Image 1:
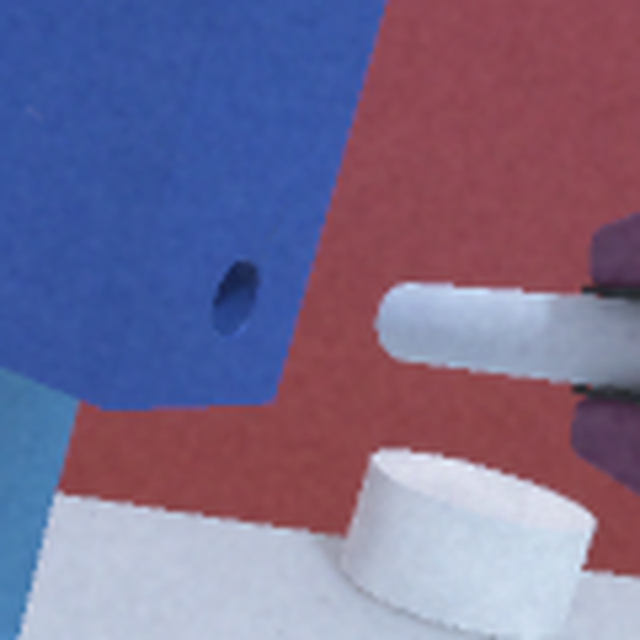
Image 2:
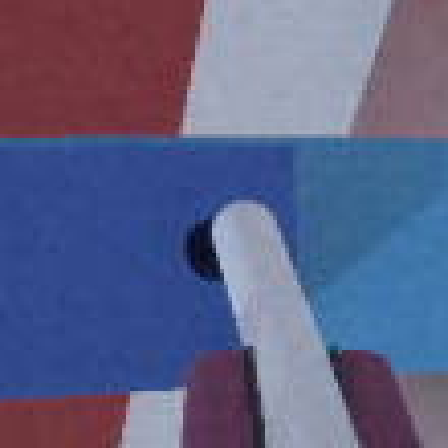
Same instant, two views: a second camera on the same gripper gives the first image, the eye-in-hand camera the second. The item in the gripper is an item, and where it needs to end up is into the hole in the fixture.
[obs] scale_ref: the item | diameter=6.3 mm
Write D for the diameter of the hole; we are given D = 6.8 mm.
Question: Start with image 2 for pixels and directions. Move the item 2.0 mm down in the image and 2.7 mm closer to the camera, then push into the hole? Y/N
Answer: No. That move goes the wrong way. Swing the item's rear end 26.8 deg up in the image and 11.8 deg farther from the camera, pivoting on its tip. Shift the item 2.0 mm down in the image and 2.7 mm farther from the camera. Then push it straight in.
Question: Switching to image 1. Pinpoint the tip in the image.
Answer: (407, 322)
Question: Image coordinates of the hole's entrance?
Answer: (237, 299)
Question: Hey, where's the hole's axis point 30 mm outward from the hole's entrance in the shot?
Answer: (558, 414)
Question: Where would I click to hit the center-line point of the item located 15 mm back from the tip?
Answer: (532, 335)
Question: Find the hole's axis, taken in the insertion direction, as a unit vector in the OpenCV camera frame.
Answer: [-0.84, -0.30, 0.45]
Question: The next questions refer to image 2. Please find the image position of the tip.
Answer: (244, 230)
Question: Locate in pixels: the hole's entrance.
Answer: (216, 249)
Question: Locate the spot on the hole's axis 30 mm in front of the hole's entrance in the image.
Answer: (338, 253)
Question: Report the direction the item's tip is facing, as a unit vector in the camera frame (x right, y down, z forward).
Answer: [0.00, -0.58, 0.81]
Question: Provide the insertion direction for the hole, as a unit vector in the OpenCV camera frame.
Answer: [-0.20, -0.15, 0.97]
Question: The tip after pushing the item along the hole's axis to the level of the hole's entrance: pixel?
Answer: (192, 230)
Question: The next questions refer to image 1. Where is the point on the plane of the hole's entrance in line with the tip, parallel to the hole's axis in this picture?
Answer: (257, 270)
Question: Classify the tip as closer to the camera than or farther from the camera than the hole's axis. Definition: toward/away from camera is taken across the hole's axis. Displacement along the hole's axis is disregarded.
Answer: Farther
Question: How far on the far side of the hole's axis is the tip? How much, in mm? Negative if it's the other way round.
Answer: +1.7
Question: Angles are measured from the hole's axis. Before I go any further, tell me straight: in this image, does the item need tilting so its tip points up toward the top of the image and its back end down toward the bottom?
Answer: Yes
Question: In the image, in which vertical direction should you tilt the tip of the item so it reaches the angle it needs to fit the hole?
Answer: Up
